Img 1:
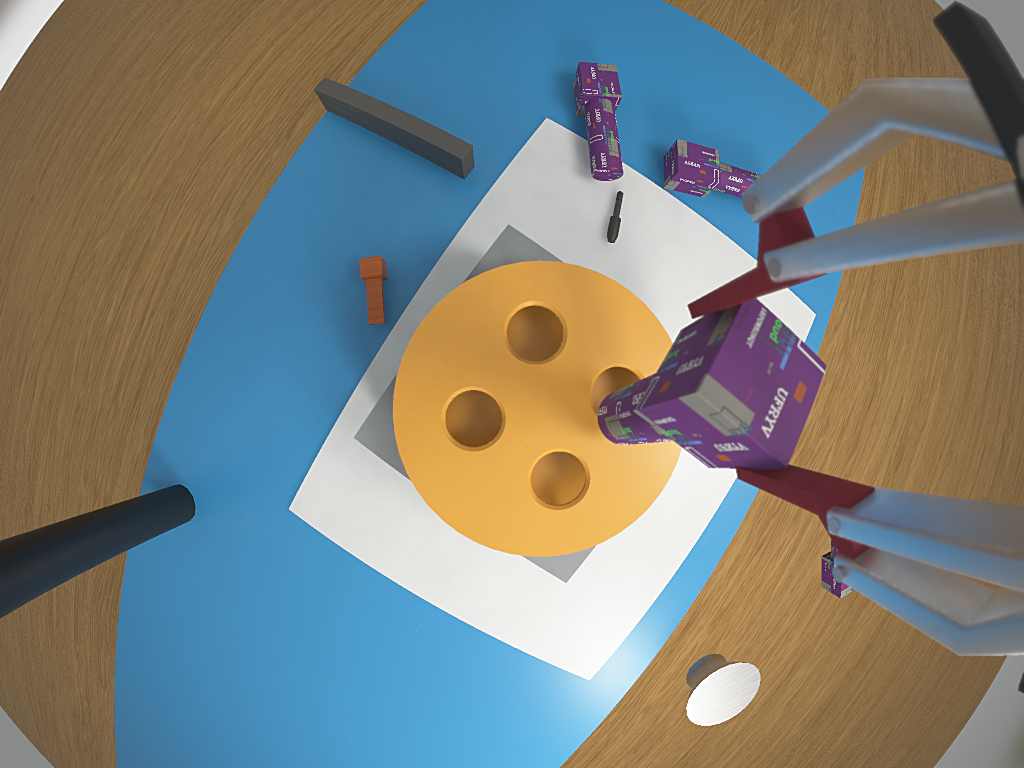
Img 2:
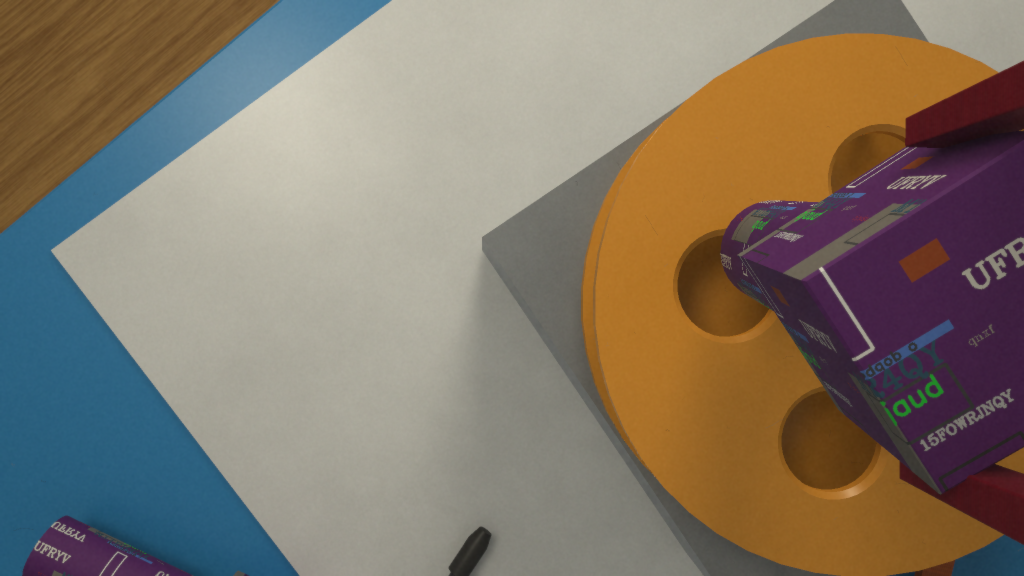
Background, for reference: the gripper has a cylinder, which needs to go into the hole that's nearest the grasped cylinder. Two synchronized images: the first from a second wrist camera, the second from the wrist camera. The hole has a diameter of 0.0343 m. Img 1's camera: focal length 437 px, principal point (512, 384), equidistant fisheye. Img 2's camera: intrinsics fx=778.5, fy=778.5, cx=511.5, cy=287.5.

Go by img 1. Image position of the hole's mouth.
(619, 394)

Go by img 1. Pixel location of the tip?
(623, 417)

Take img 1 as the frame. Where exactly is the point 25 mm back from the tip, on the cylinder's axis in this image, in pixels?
(640, 413)

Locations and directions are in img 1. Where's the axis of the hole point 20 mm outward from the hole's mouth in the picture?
(629, 395)

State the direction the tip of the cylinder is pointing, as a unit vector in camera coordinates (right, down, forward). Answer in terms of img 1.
[-0.11, 0.16, 0.98]

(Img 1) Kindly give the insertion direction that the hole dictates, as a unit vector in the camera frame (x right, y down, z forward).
[-0.04, 0.00, 1.00]

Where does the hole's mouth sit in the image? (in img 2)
(729, 286)

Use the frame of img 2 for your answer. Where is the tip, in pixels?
(771, 250)

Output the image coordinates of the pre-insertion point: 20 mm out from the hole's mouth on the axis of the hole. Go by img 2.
(750, 285)

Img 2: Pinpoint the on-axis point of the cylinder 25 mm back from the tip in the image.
(794, 257)

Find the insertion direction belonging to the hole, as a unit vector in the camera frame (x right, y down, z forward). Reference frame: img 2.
[-0.04, 0.00, 1.00]

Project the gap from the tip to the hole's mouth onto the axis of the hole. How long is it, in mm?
18.3 mm

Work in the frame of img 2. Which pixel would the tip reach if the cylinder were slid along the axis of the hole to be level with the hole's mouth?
(751, 253)

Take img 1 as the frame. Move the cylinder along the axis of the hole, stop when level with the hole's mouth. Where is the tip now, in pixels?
(614, 415)

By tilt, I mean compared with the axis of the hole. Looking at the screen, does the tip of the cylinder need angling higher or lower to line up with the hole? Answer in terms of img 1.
Higher

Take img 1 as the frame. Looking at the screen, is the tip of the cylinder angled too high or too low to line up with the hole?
Too low

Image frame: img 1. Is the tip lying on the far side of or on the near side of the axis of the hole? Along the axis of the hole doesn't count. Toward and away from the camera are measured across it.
near side

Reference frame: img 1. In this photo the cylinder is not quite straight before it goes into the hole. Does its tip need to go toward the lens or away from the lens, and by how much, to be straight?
Away from the lens, 2.4°

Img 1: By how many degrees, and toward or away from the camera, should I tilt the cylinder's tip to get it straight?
2.4 degrees, away from the camera.
